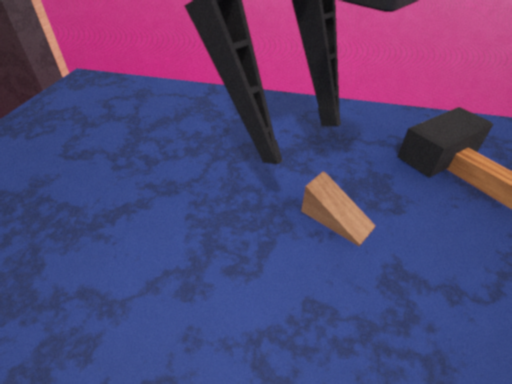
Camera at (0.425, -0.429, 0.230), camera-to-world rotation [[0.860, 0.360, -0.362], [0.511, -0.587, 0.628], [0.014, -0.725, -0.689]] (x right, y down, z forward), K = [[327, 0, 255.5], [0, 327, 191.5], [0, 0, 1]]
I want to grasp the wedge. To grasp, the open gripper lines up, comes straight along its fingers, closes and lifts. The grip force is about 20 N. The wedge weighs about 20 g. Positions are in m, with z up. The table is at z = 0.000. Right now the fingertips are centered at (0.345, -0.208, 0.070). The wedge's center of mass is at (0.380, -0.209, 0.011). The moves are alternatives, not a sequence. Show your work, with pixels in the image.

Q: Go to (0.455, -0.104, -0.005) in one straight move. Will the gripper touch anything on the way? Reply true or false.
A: Path of the gripper's tip: (303, 142) to (428, 183)
Height above the table: 0.070 m to -0.005 m
After 0.117 m, a finger hits the mallet at (423, 136).
Answer: true

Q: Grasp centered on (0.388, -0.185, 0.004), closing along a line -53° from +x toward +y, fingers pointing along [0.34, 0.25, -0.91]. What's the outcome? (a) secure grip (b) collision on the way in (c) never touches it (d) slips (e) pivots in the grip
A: Open fingertips: (335, 176) and (358, 227)
Their height above the table: 0.004 m
Way in: a finger hits the wedge at (345, 223).
Answer: b

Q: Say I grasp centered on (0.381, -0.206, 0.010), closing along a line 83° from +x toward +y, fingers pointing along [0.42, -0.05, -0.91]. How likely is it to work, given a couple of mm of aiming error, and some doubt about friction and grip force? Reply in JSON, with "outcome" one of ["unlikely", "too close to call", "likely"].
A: Open fingertips: (313, 228) and (349, 185)
Their height above the table: 0.010 m
Way in: clear.
The fingers overlap it by 0.029 m from their tips.
Width at the pads: 0.029 m
Once gripped, the pads press on it head-on.
Weight: about 20 g
Center of mass: (331, 206)
The pads can hold that.
Answer: {"outcome": "likely"}
